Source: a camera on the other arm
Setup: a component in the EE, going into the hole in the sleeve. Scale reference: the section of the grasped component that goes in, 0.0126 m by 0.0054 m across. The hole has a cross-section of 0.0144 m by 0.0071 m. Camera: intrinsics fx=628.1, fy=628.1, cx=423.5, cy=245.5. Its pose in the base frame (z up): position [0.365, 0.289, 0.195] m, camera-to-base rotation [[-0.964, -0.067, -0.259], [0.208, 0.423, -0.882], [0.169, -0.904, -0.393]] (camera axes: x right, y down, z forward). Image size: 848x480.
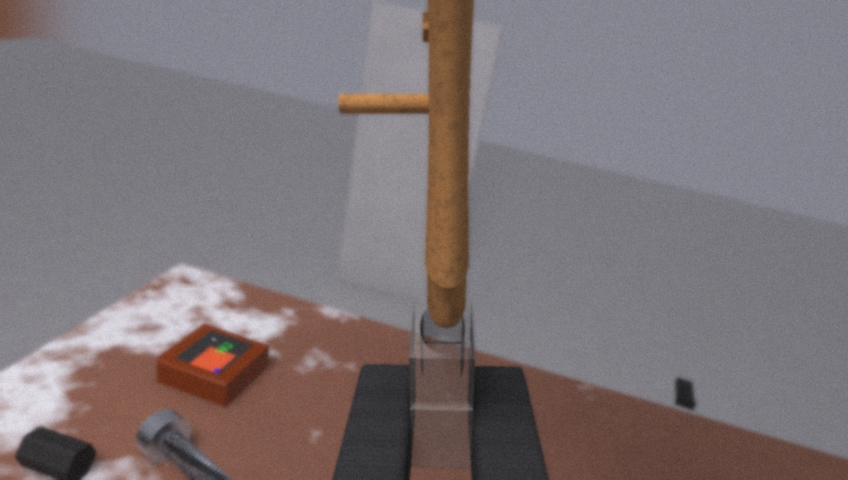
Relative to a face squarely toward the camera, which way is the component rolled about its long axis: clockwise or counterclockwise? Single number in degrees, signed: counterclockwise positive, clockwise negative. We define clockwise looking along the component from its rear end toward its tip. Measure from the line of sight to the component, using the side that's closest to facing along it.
1

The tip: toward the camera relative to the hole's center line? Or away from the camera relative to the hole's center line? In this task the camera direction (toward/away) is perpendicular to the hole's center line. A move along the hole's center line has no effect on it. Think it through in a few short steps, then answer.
Tip at [446, 303], hole at [442, 325]
Gap along the axis ≈ 9.9 mm
Pushed straight in, it lands at [445, 360]
Its miss has a component of 34.5 px toward the camera
Scale that way ≈ 3.94 px/mm
Offset = 34.5 / 3.94 = 8.8 mm
So: toward

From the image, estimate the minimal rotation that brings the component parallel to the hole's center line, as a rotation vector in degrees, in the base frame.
[1, 0, 0]

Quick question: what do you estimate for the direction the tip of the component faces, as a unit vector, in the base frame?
[-0.19, -0.05, -0.98]

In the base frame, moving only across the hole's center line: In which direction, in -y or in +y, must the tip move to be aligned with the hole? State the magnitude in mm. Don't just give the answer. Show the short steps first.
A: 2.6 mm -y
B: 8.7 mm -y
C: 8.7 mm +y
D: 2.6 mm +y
Move right ≈ -0.5 mm, along [-0.96, 0.24, 0.17]
Move away from the camera ≈ 8.8 mm, along [-0.23, -0.97, 0.08]
y: -0.5 × 0.24 + 8.8 × -0.97 = -8.7 mm
So: B

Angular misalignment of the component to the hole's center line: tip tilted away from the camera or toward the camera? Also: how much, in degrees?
away, 1°

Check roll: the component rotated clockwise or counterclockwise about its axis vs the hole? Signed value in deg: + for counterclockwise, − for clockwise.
1

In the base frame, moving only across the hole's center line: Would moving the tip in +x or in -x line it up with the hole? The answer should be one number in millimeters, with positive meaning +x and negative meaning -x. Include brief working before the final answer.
Move right ≈ -0.5 mm, along [-0.96, 0.24, 0.17]
Move away from the camera ≈ 8.8 mm, along [-0.23, -0.97, 0.08]
x: -0.5 × -0.96 + 8.8 × -0.23 = -1.5 mm
So: -1.5

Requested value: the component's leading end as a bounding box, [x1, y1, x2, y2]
[428, 281, 464, 327]

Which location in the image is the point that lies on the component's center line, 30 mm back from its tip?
[449, 87]

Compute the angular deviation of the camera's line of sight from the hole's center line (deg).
55°

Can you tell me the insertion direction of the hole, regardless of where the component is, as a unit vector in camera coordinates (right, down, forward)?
[0.00, 0.88, 0.47]

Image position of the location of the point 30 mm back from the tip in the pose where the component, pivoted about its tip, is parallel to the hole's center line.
[449, 86]

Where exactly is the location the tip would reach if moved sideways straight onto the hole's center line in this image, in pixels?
[443, 271]
